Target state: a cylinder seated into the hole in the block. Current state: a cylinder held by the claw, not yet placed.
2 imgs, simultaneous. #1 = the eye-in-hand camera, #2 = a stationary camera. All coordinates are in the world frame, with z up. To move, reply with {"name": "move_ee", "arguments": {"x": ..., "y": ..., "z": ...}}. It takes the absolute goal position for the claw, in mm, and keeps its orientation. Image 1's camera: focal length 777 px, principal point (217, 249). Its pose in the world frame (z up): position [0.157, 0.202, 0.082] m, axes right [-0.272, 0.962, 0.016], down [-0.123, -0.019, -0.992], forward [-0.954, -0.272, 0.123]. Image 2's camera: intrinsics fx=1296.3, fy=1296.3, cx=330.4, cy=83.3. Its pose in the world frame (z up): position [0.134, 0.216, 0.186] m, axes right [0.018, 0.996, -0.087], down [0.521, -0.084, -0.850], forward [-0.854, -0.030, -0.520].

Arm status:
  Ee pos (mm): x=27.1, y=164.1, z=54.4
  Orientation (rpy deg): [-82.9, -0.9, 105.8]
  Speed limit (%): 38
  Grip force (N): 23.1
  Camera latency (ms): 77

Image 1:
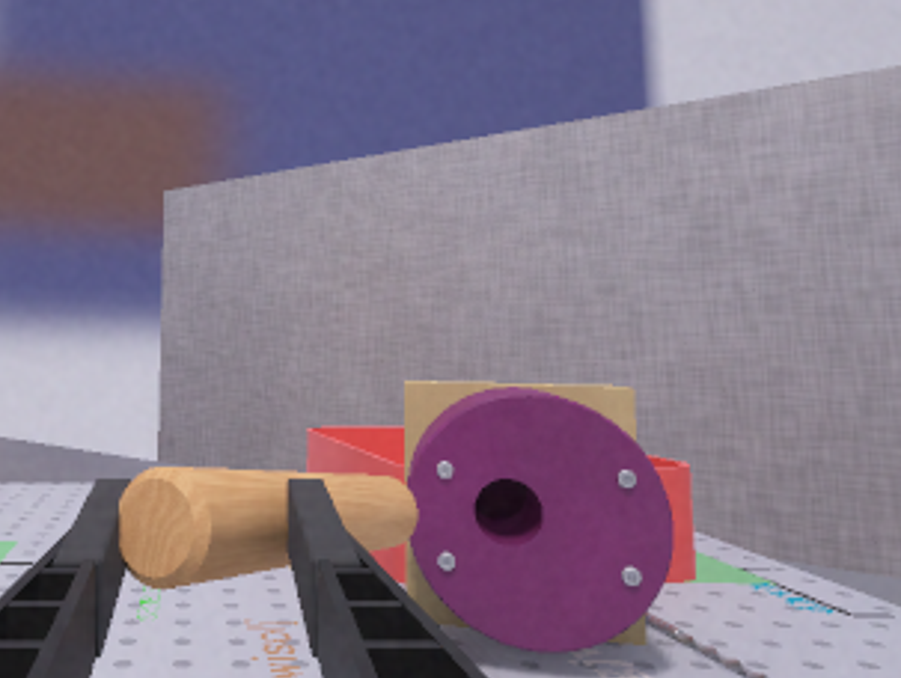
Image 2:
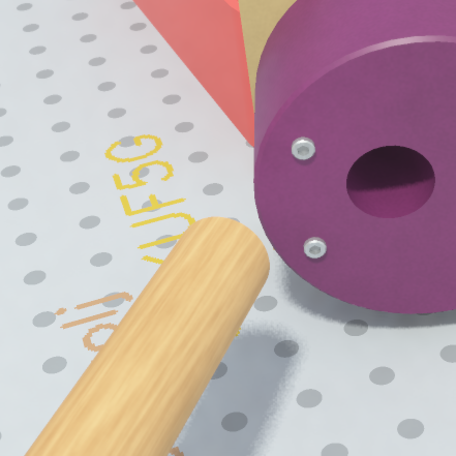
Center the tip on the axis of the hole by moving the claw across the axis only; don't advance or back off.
{"name": "move_ee", "arguments": {"x": 26.4, "y": 194.5, "z": 52.4}}
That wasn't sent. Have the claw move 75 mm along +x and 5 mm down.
{"name": "move_ee", "arguments": {"x": 102.1, "y": 164.1, "z": 49.4}}
